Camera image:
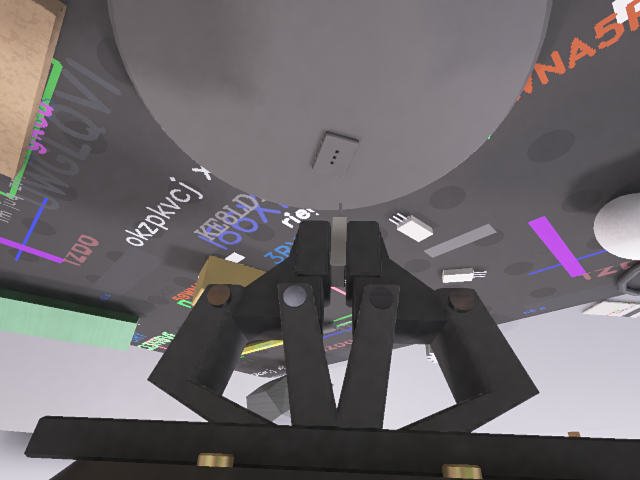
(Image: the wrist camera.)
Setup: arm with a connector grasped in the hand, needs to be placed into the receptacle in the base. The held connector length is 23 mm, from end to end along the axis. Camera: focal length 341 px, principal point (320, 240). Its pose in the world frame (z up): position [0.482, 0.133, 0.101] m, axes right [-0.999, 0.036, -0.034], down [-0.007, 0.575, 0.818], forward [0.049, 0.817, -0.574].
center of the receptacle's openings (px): (334, 157)
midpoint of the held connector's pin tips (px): (340, 210)
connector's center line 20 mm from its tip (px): (338, 266)
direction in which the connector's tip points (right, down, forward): [0.07, -0.72, 0.69]
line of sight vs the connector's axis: 41°
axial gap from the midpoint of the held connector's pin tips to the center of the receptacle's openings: 2.8 cm
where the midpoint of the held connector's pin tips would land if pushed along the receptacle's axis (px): (340, 145)
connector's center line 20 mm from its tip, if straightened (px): (340, 273)

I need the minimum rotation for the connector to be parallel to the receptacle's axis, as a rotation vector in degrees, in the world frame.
[-9, -2, 0]

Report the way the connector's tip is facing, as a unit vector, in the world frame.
[-0.03, 0.15, -0.99]

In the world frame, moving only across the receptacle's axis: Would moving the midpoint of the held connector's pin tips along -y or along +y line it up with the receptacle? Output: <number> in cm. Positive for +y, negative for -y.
0.5

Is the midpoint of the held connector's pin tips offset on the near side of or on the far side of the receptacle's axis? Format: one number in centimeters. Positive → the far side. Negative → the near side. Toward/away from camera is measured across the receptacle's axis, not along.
-0.5

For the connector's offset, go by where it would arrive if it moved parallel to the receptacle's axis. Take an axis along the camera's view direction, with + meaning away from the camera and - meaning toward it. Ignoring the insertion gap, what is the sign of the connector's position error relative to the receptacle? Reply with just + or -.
-

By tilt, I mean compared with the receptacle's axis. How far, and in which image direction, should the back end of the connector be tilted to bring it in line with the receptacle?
2° to the right

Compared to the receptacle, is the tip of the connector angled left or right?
Right.

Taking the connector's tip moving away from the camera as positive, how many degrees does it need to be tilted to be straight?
-9°

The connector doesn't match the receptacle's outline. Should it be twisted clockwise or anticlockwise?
clockwise

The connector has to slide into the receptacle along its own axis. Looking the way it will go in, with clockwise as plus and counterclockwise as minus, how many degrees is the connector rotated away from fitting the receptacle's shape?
-19°

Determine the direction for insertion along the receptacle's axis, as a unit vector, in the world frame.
[0.00, 0.00, -1.00]
